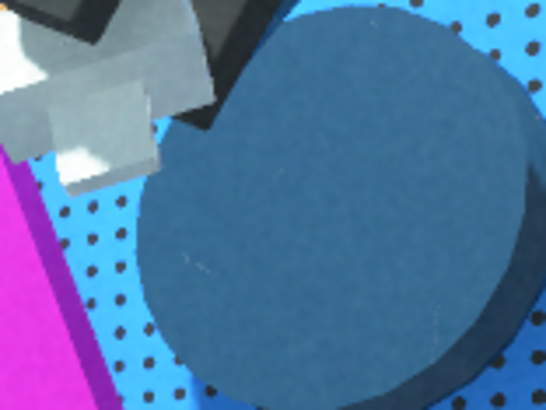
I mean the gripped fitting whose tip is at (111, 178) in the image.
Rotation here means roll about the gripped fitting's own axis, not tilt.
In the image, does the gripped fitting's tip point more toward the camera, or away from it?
Toward
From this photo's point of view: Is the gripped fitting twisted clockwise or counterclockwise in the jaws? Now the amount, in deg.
19° clockwise
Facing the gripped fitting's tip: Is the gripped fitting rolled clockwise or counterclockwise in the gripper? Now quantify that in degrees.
19° clockwise
